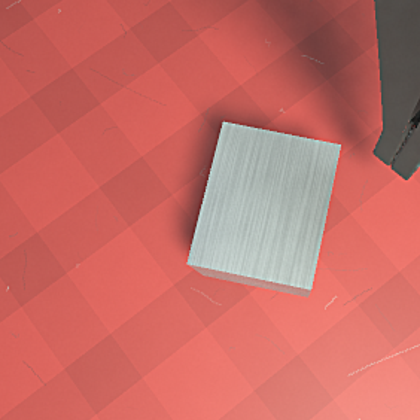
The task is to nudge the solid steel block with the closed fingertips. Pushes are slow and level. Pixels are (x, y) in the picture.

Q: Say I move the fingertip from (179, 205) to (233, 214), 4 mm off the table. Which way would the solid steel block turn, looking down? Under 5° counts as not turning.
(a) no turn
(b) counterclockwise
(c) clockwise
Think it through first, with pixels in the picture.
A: In the picture, it goes mostly right.
The center of mass is at (267, 214). Projected to the push's height, it's at (269, 221).
The push's line passes through the center of mass.
Pushing right, through the center of mass, slides it with almost no turn.
Answer: a
